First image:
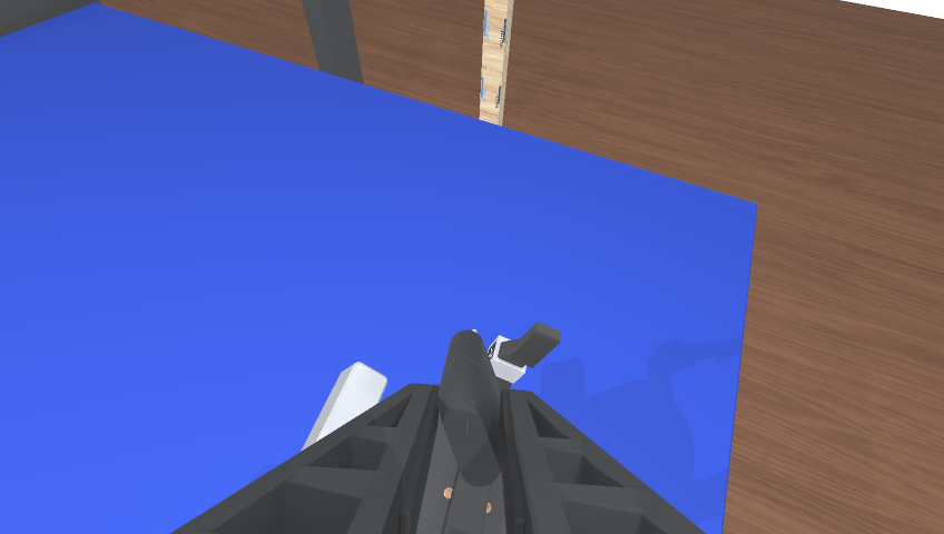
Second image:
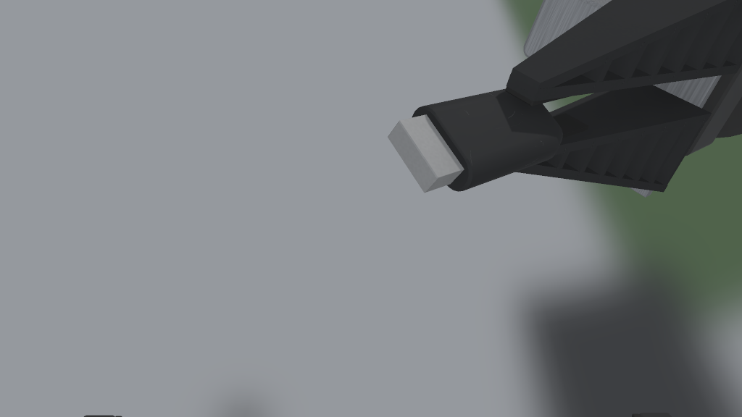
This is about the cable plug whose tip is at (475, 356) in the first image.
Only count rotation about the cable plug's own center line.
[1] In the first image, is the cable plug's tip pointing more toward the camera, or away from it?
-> Away
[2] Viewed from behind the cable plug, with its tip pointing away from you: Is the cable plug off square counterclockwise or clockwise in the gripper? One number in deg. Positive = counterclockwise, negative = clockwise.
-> 23
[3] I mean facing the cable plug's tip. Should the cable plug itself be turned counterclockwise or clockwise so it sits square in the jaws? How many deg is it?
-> Counterclockwise, 23°
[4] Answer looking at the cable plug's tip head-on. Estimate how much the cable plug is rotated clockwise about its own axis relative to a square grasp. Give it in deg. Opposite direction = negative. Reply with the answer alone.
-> 23
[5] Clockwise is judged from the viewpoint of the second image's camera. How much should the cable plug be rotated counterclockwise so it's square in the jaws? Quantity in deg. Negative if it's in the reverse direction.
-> 23
